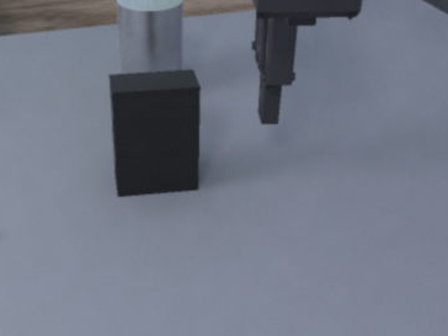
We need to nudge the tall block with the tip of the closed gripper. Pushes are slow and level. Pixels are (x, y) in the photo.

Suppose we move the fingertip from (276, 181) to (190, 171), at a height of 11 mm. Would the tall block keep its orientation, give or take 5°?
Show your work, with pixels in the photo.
In the photo, it goes mostly left.
The center of mass is at (154, 134). Projected to the push's height, it's at (155, 167).
The push's line passes through the center of mass.
Pushing left, through the center of mass, slides it with almost no turn.
Answer: Yes
